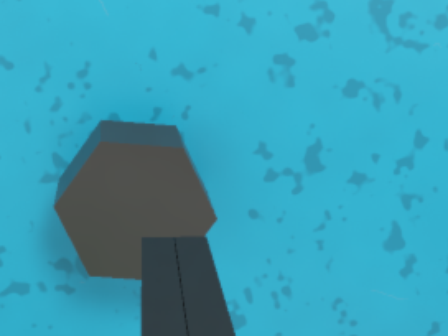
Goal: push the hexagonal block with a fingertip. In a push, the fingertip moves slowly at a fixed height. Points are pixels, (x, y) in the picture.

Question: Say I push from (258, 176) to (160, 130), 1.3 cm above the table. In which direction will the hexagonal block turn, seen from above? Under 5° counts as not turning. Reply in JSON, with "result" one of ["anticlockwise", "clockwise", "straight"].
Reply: {"result": "anticlockwise"}
